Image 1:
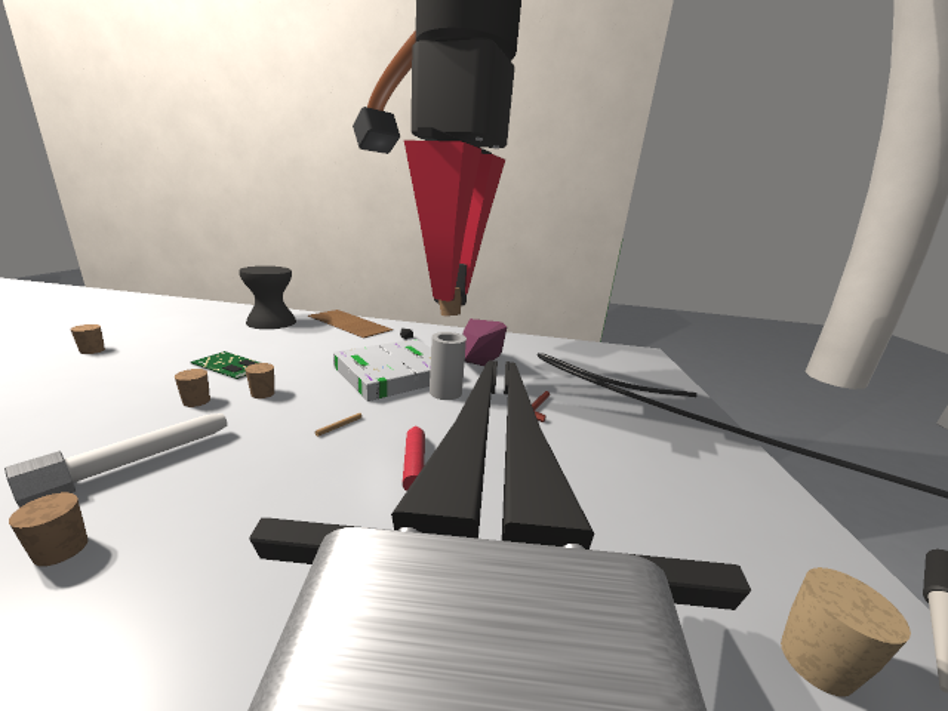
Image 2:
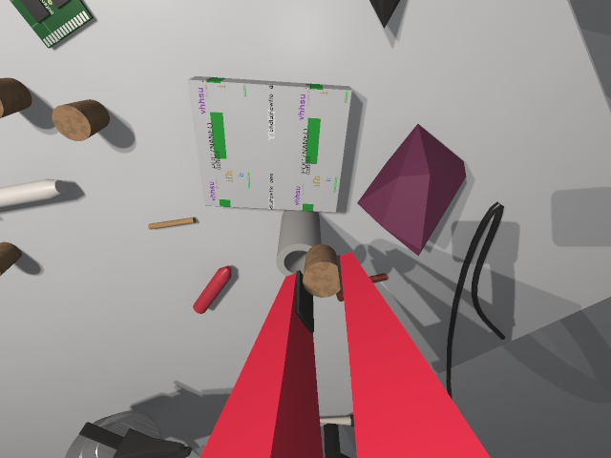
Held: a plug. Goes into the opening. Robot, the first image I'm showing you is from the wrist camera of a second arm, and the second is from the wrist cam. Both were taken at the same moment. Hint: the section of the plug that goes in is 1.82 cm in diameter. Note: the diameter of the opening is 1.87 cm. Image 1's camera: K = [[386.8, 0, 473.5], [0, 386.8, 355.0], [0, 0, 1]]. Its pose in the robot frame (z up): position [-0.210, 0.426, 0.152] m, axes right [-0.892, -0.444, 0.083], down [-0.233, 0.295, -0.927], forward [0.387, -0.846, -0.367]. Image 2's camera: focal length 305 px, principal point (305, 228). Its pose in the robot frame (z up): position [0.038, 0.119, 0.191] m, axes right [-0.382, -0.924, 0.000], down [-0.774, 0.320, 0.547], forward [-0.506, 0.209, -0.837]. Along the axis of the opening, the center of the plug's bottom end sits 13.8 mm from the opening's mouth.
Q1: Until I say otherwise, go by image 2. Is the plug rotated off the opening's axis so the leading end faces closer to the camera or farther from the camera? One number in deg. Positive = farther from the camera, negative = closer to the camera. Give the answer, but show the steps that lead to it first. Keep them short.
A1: If it were straight, the plug would be seen about 39° from end-on
It's seen about 27° from end-on
Its back end leans 39 - 27 = 12° closer to the camera, so its leading end points farther from the camera
Answer: 12
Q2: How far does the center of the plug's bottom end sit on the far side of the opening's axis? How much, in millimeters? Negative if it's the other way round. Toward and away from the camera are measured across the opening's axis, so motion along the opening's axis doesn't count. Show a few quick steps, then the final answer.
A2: Image 2: leading end at (321, 258), opening at (299, 262)
Image 1: leading end at (451, 314), opening at (449, 337)
Let g be the gap along the axis, d the offset away from image 2's camera, and s the offset to the right in image 2
s ≈ 12.3 mm
In image 2 it looks -2.5 mm out along the axis: 0.64 g + 0.77 d - 0.04 s = -2.5
In image 1 it looks 19.2 mm out along the axis: 0.94 g - 0.25 d + 0.21 s = 19.2
Solving: g = 13.9 mm, d = -14.2 mm
Answer: -14.2
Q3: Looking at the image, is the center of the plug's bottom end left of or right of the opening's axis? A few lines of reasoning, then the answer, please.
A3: Leading end at (321, 258), opening at (299, 262)
Gap along the axis ≈ 13.8 mm
Pushed straight in, it lands at (320, 243)
Its miss has a component of 21.0 px right
Scale that way ≈ 1.71 px/mm
Offset = 21.0 / 1.71 = 12.3 mm
Answer: right
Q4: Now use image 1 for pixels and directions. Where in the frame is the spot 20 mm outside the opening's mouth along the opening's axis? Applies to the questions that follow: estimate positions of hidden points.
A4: (450, 313)
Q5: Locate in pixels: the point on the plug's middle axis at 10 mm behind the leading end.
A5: (450, 302)
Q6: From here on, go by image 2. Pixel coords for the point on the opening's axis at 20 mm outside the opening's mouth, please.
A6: (298, 286)
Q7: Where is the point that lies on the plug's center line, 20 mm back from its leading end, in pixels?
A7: (323, 277)
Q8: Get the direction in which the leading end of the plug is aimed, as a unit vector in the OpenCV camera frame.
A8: [0.00, -0.37, 0.93]
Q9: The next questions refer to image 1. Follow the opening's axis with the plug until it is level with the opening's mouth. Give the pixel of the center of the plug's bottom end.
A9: (450, 330)
